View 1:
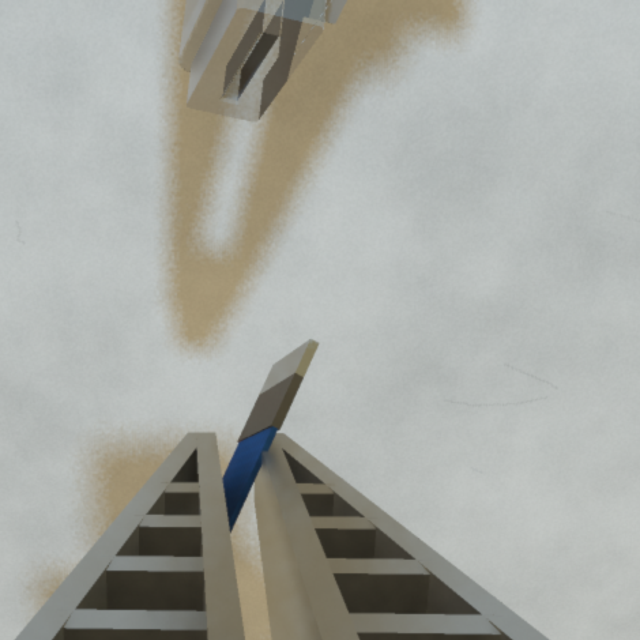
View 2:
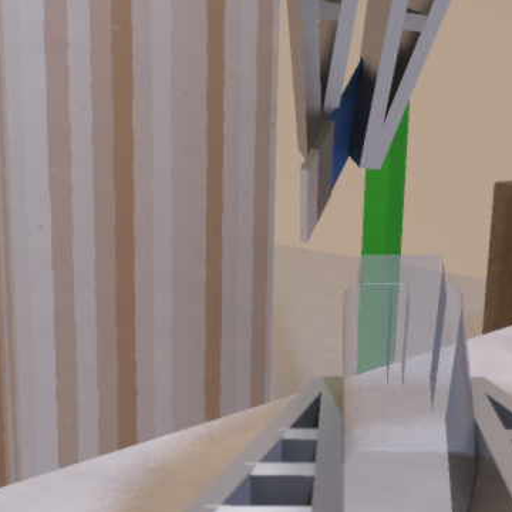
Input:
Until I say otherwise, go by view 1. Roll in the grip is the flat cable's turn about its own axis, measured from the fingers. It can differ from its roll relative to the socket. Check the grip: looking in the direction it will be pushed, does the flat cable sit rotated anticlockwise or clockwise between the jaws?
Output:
It sits rotated clockwise between the jaws.
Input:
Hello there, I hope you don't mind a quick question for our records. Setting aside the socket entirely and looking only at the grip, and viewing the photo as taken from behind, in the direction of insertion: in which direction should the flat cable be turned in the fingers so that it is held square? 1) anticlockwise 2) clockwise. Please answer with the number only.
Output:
1
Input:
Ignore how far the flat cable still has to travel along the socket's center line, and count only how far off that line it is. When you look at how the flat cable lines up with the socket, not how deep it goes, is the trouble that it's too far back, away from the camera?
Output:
Yes
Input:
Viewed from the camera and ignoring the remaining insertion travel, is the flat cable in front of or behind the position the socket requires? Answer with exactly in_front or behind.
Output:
behind
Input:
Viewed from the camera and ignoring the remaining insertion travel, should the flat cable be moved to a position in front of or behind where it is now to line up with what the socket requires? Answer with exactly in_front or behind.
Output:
in_front
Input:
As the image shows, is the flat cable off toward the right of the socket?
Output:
Yes
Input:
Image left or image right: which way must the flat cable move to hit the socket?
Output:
Image left
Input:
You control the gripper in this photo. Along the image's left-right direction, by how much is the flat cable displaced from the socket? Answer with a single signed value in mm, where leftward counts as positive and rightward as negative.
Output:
-7.9 mm
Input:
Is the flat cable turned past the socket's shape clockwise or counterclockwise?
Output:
counterclockwise
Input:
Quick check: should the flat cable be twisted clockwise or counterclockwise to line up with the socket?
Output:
clockwise
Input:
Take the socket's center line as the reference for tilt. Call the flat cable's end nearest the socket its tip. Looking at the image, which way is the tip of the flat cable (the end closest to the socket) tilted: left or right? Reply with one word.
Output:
right
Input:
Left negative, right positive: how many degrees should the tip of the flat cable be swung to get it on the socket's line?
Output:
-18°
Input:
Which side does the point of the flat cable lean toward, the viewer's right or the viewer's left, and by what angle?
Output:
The viewer's right, 18°
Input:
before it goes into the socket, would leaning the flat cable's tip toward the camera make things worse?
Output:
no
